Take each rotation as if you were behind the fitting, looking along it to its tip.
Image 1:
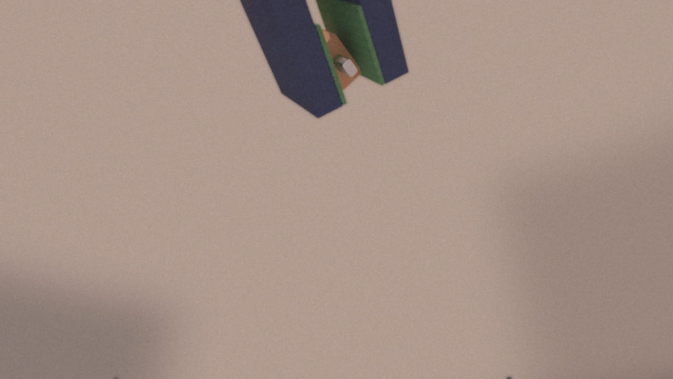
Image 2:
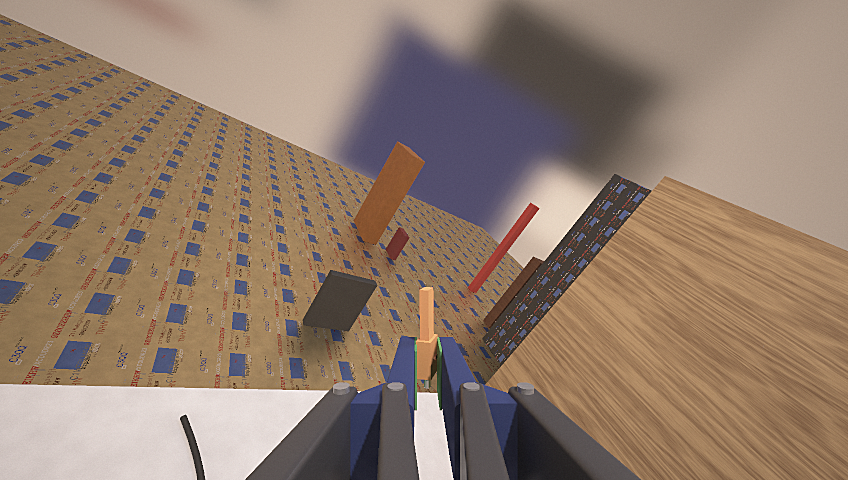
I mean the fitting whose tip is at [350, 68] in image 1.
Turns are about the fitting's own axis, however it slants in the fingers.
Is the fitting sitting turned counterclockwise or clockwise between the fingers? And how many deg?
18° clockwise

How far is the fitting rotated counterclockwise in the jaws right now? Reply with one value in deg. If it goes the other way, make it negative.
-18
